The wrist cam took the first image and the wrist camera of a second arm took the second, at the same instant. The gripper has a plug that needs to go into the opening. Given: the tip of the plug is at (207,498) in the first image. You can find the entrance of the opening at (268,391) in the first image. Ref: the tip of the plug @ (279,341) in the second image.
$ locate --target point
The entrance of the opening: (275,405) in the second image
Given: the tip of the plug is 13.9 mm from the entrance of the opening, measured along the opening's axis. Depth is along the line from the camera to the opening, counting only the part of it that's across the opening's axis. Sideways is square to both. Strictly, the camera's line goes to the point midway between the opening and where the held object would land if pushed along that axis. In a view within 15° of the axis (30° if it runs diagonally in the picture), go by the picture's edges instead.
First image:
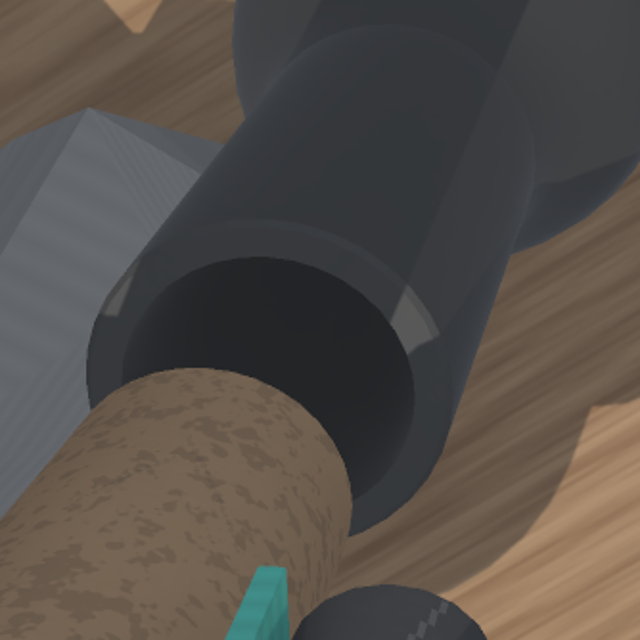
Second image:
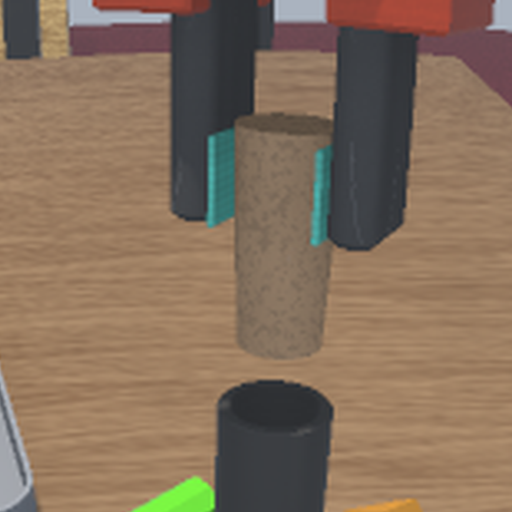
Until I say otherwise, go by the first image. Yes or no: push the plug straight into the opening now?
Yes. It's lined up and straight, so guide it straight in.

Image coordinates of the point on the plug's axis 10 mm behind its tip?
(156,592)

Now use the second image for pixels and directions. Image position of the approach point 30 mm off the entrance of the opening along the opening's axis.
(282,262)

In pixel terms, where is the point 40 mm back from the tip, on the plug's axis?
(288,136)

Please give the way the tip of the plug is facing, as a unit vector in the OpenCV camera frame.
[0.00, 0.87, 0.50]

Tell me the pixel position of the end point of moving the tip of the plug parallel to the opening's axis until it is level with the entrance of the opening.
(275,405)

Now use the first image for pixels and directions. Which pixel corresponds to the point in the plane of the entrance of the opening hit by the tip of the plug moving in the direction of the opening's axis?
(267,389)

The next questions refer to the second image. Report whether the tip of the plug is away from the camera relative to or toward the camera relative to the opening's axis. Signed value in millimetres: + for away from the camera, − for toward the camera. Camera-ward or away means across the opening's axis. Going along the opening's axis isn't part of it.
-0.1

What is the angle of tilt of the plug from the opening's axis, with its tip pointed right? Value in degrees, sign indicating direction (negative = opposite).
0
